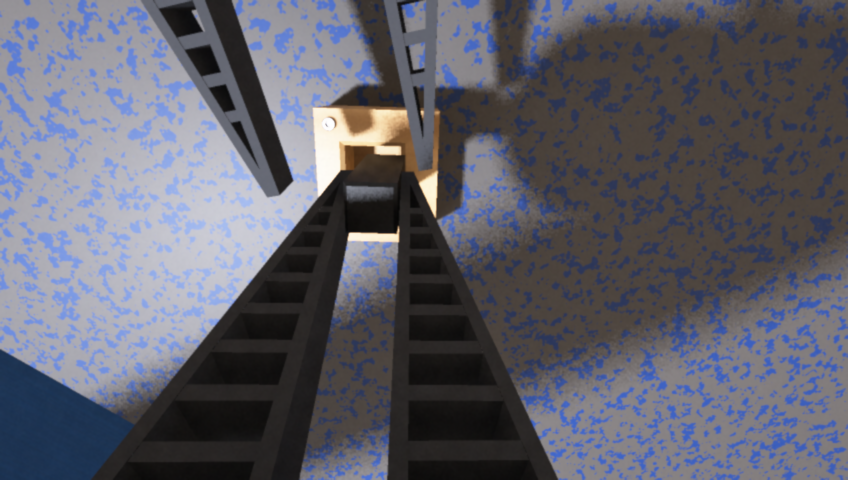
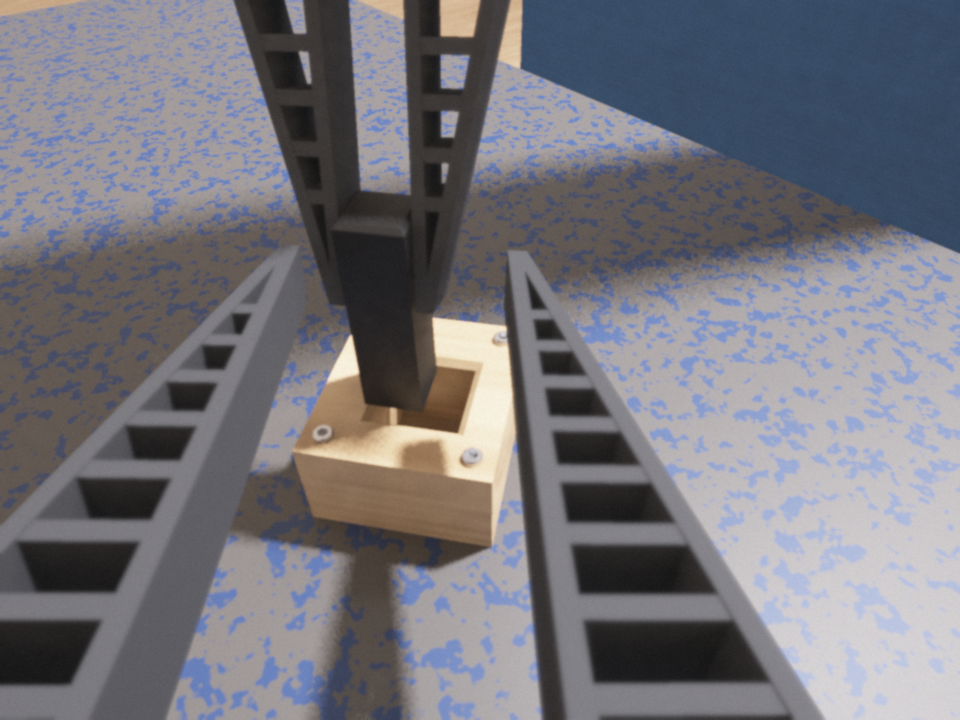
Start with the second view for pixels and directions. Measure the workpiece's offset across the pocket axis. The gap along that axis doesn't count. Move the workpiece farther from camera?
No

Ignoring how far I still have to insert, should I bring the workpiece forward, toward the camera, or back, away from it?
I should bring it forward.

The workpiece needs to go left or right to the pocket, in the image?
Right

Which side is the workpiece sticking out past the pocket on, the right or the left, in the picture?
left
